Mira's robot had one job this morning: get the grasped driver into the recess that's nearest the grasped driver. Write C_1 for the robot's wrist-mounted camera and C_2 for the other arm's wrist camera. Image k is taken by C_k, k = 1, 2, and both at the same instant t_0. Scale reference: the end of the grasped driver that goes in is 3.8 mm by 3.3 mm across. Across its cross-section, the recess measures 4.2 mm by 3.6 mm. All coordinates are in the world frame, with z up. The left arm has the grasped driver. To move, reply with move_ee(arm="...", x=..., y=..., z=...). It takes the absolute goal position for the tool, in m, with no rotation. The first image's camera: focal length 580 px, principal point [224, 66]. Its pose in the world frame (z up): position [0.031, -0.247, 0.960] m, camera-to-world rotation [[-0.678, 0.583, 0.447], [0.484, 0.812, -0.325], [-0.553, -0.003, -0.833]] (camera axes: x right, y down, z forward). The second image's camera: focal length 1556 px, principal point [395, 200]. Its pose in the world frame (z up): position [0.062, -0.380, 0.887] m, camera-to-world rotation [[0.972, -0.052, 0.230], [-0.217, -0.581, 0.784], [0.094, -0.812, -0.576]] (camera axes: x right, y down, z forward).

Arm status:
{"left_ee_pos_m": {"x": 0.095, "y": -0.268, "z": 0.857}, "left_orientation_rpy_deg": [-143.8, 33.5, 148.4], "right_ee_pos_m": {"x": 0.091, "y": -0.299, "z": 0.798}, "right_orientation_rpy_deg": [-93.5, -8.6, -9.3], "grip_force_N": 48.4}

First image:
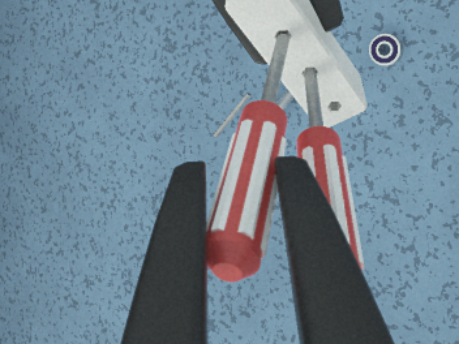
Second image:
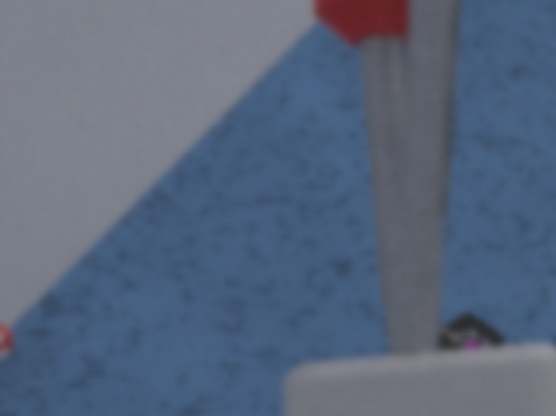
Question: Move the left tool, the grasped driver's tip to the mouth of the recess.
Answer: move_ee(arm="left", x=0.095, y=-0.269, z=0.857)
